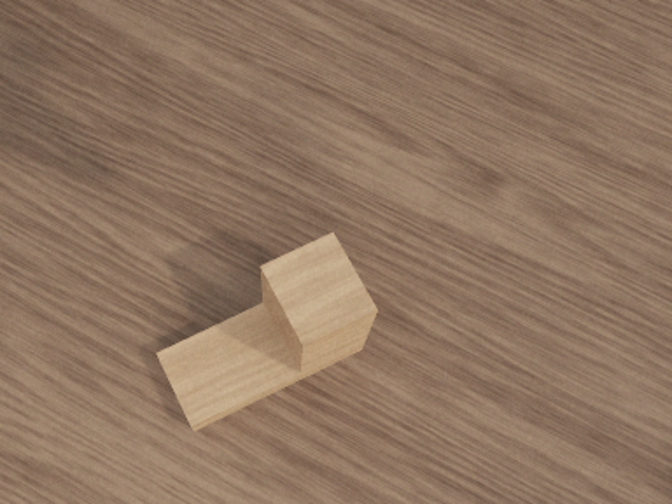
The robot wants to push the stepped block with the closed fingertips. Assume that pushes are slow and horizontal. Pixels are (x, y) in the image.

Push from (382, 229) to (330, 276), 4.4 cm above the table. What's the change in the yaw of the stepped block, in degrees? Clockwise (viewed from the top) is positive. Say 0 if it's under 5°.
0
